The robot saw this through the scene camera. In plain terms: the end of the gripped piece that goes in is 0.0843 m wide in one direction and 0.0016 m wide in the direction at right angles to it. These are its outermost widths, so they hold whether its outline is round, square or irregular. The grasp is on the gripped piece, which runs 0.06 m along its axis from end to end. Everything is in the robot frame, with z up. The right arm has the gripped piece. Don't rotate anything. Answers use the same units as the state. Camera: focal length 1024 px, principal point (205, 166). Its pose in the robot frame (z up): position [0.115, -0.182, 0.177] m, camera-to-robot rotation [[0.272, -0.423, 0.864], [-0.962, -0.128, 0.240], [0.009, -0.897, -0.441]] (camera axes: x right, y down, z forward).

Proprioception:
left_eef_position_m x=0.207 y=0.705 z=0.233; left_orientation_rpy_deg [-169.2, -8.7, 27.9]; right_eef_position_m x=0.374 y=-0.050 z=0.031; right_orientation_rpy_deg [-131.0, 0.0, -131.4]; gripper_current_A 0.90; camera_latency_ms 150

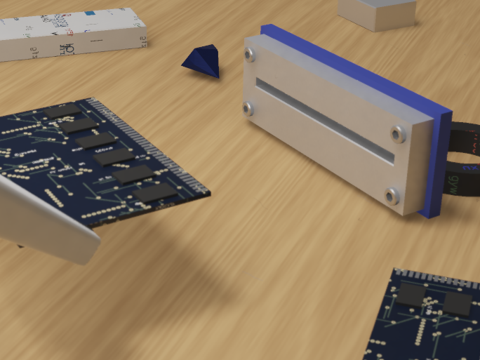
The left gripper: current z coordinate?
0.233
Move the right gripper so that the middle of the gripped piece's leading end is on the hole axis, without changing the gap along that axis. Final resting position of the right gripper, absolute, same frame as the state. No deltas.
x=0.383 y=-0.041 z=0.017
